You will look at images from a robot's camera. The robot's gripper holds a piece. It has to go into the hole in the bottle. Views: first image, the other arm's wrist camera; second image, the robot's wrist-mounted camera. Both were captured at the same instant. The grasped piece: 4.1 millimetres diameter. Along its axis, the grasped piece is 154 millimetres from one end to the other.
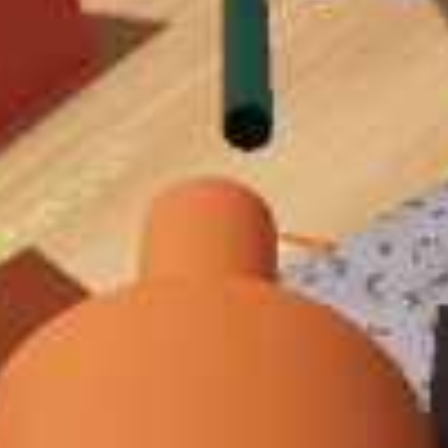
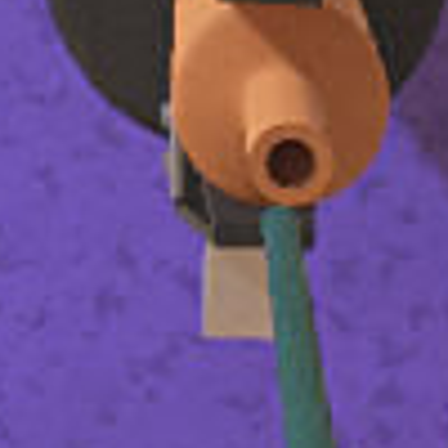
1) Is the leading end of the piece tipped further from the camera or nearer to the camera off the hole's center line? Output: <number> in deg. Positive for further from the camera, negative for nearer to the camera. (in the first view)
0
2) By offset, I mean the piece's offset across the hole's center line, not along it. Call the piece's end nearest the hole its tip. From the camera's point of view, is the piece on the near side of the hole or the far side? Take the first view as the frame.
The near side.
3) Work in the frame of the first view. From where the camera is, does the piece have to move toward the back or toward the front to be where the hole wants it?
back
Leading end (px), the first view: (247, 127)
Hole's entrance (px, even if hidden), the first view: (209, 237)
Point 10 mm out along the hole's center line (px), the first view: (211, 181)
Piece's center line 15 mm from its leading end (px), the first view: (246, 57)
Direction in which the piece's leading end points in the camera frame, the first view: [0.07, 0.44, -0.90]
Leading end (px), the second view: (280, 222)
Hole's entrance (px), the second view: (291, 164)
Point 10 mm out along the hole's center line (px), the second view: (294, 184)
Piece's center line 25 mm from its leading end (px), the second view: (288, 284)
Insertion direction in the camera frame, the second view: [-0.15, -0.39, 0.91]
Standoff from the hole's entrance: 16.6 mm
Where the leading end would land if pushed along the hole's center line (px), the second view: (275, 186)
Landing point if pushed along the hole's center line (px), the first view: (248, 217)
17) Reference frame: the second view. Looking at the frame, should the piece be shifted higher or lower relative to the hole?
Higher
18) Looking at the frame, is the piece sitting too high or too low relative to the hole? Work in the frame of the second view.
Too low
